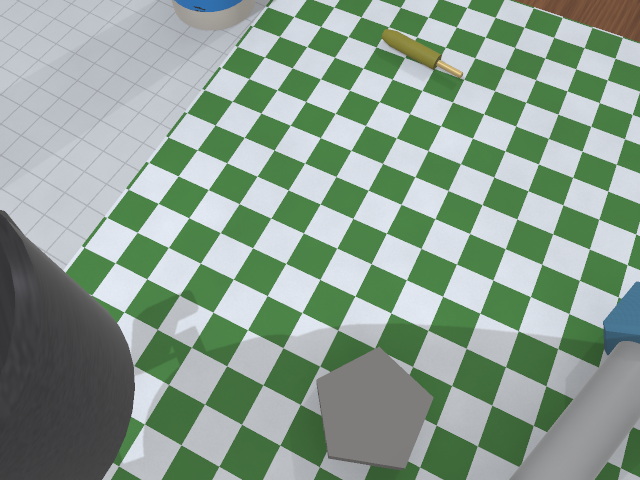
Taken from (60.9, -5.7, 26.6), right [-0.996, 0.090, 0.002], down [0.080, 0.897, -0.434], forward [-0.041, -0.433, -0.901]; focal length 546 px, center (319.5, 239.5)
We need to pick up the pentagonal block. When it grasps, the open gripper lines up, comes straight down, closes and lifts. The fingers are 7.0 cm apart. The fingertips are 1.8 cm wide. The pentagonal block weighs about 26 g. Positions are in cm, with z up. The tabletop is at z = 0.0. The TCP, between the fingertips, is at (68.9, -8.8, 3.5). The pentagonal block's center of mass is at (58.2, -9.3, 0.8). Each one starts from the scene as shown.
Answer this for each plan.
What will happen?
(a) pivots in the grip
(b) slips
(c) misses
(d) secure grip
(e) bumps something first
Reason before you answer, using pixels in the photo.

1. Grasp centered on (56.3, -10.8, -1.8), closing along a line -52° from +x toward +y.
Open fingertips: (351, 336) and (451, 438)
Their height above the table: -1.8 cm
Way in: a finger hits the table at (340, 337).
Answer: e

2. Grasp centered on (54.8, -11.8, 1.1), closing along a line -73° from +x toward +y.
Open fingertips: (402, 284) and (469, 420)
Their height above the table: 1.1 cm
Way in: clear.
Between the pads: nothing. They close 0.3 cm to the side of it.
Answer: c

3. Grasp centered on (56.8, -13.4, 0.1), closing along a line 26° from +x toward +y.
Open fingertips: (326, 363) and (441, 292)
Their height above the table: 0.1 cm
Way in: a finger hits the pentagonal block at (334, 370).
Answer: e
